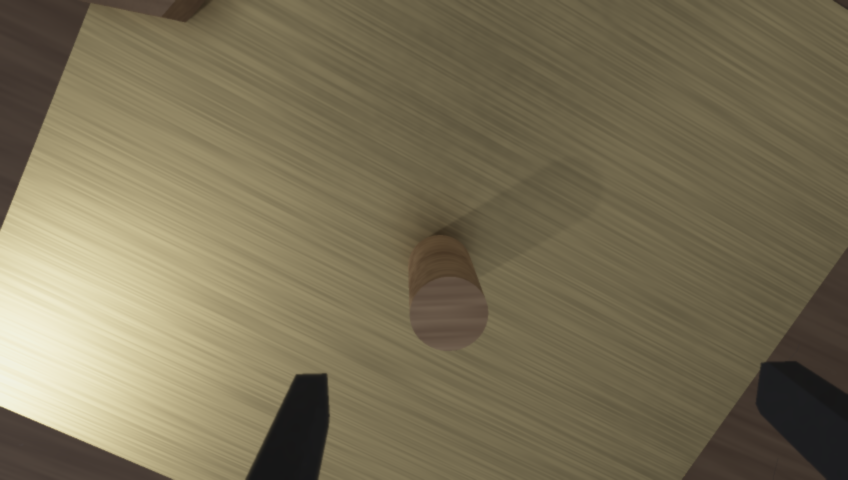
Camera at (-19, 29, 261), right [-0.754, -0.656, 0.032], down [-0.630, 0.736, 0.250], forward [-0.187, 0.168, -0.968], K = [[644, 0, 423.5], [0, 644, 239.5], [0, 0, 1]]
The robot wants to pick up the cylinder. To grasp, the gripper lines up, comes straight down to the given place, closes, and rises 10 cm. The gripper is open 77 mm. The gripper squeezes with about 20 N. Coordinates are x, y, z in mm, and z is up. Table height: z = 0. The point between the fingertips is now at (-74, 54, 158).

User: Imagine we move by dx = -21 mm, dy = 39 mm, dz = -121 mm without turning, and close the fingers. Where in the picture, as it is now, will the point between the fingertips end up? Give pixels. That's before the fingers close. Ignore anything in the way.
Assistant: (444, 340)

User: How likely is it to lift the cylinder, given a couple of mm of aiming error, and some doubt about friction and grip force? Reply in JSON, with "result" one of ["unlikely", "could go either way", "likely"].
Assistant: {"result": "unlikely"}

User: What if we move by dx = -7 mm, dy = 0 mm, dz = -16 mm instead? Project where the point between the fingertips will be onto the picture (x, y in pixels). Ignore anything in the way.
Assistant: (554, 373)

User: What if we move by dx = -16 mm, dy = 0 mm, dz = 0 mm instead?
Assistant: (607, 440)

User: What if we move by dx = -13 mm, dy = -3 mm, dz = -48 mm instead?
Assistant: (549, 322)

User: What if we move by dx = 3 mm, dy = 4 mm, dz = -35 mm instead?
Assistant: (491, 319)

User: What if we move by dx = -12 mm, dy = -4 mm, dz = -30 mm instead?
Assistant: (566, 342)

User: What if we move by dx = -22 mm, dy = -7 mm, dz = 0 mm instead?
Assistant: (660, 434)
